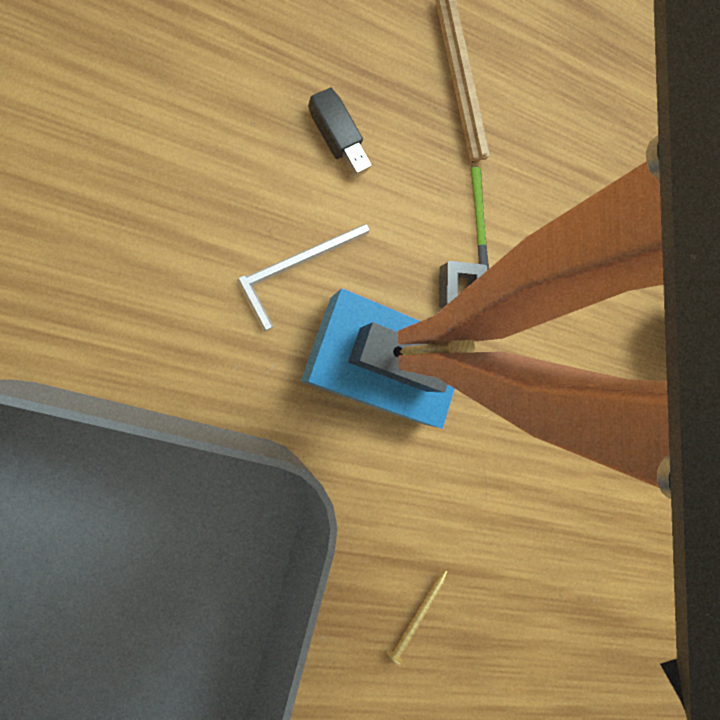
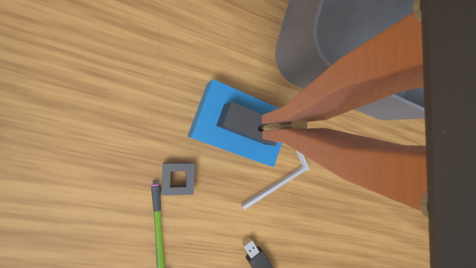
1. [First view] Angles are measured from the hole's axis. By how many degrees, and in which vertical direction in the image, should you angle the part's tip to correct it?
2.0° down
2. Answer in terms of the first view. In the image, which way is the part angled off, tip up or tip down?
Tip up
